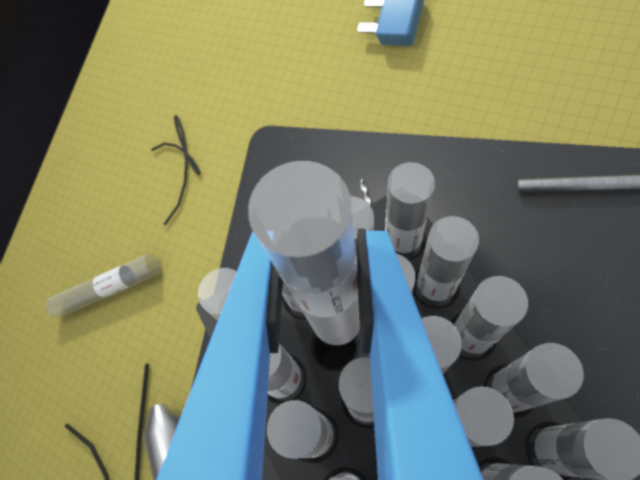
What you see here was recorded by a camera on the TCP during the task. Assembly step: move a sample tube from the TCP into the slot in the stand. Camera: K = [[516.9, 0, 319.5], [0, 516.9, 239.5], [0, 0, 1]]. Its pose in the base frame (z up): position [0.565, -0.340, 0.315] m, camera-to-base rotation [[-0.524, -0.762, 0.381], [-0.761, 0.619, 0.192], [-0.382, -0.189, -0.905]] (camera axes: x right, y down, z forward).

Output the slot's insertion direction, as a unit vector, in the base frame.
[0.01, 0.34, -0.94]

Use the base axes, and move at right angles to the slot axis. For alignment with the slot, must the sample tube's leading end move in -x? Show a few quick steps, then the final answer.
Move right ≈ -4.6 mm, along [-0.53, -0.80, -0.30]
Move down in the image ≈ -0.7 mm, along [-0.85, 0.50, 0.17]
x: -4.6 × -0.53 + -0.7 × -0.85 = 3.0 mm
So: No

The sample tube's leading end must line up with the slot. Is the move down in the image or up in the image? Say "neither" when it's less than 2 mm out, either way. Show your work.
Tip at [336, 320], slot at [334, 346]
Gap along the axis ≈ 57.8 mm
Pushed straight in, it lands at [344, 347]
Its miss has a component of 1.3 px down in the image
Scale that way ≈ 1.99 px/mm
Offset = 1.3 / 1.99 = 0.7 mm
So: neither

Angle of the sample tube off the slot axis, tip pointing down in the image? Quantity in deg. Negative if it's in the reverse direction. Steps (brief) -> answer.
Tip at [336, 320]
50 mm back along its center line: [326, 290]
If it were straight, that would be at [326, 282]
The difference has a component of 8.2 px down in the image
At about 3.09 px/mm, that's 8.2 / 3.09 = 2.7 mm
Its back end leans asin(2.7 / 50) = 3° that way, so its tip points up in the image
So: -3

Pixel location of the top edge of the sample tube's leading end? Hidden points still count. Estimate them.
[336, 298]

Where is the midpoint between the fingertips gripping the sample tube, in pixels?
[319, 244]

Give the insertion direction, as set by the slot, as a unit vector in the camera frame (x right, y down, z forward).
[0.09, 0.38, 0.92]

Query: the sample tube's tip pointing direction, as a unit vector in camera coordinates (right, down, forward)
[0.09, 0.33, 0.94]

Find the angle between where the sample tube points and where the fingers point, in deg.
64°
